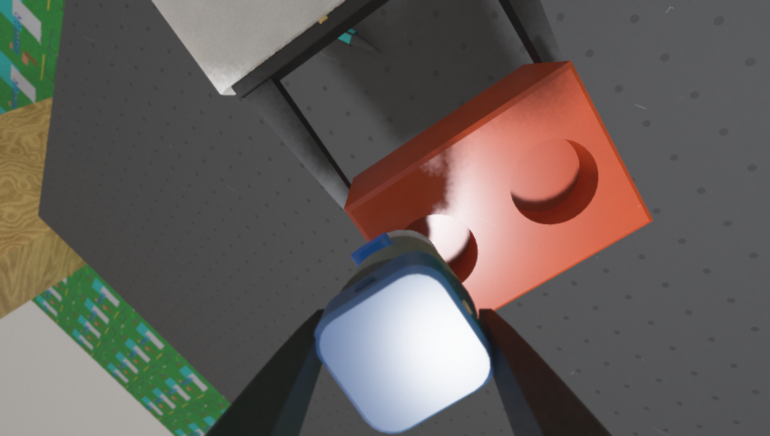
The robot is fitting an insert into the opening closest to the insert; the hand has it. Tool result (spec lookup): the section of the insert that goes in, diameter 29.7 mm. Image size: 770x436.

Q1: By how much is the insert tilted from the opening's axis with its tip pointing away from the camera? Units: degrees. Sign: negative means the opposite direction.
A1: 8
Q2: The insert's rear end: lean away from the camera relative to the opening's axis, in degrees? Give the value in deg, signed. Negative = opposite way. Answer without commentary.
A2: -8
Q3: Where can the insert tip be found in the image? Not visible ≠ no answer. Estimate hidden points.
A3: (403, 265)
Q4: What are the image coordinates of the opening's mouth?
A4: (436, 254)
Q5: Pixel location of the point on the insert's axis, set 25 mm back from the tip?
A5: (403, 285)
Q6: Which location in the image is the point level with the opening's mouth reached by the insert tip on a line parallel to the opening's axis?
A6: (403, 263)
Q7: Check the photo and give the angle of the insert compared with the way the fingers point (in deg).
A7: 0
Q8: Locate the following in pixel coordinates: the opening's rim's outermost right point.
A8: (477, 247)
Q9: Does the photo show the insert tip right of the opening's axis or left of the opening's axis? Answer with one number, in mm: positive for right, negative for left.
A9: -13.6
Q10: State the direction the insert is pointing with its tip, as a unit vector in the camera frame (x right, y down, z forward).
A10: [0.04, -0.18, 0.98]
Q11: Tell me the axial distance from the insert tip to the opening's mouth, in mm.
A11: 2.0
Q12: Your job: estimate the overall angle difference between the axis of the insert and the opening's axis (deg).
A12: 8
